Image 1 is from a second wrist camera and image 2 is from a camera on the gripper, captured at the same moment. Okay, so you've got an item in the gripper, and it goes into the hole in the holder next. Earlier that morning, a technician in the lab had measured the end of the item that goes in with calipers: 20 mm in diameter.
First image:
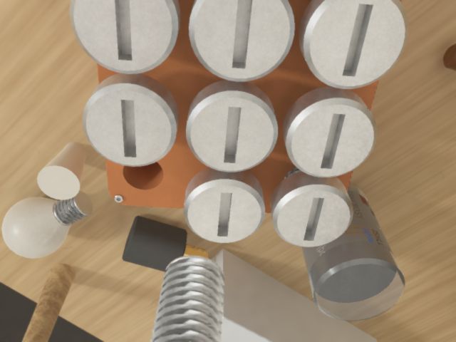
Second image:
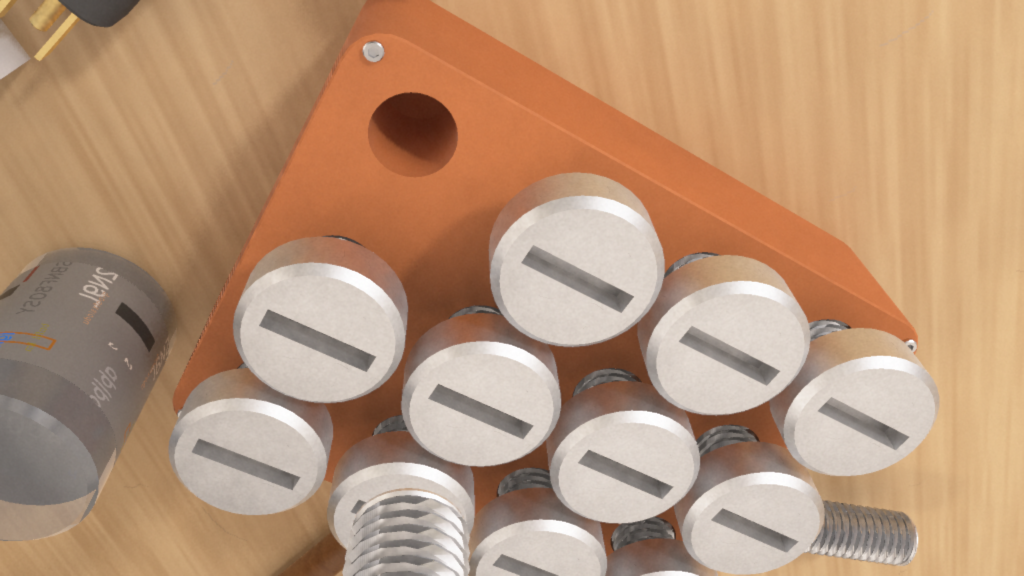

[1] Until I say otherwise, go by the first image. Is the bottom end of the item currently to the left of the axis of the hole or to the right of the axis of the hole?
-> Right
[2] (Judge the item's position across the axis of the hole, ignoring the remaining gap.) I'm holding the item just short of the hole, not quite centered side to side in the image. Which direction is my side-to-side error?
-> Rightward.
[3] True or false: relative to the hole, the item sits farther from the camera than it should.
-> False
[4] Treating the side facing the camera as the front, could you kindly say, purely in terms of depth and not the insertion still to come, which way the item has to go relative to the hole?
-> Toward the back
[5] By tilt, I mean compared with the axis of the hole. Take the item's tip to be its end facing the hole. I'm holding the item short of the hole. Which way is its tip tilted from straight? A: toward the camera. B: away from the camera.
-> A
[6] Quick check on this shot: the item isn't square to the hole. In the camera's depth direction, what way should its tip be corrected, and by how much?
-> Away from the camera, 2°
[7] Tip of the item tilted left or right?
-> Right
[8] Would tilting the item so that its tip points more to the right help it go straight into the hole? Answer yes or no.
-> no
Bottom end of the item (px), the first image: (194, 275)
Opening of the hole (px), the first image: (143, 173)
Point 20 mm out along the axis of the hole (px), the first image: (136, 196)
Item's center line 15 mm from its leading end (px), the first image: (189, 313)
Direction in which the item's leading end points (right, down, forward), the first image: [0.04, -0.57, 0.82]
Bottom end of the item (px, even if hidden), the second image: (410, 530)
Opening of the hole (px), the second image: (413, 135)
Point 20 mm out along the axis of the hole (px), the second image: (408, 170)
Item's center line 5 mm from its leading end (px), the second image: (408, 552)
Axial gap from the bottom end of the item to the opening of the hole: 86.6 mm
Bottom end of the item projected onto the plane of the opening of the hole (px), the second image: (428, 270)
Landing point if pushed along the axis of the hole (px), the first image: (203, 143)
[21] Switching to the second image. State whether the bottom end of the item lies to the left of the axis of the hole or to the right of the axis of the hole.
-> Right
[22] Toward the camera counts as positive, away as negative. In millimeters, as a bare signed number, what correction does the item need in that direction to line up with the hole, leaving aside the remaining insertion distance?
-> 35.3
